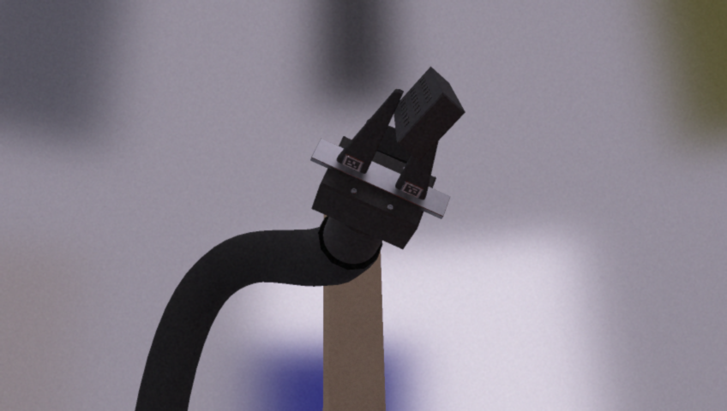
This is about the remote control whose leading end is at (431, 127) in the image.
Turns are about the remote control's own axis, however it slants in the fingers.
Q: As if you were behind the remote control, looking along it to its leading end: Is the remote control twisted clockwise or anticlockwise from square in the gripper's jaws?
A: Anticlockwise

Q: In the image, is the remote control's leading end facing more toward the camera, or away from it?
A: Toward

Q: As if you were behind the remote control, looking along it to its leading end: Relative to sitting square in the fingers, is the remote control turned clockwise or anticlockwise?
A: Anticlockwise

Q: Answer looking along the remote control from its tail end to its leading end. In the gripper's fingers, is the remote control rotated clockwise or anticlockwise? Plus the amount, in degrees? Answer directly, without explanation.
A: Anticlockwise, 18°
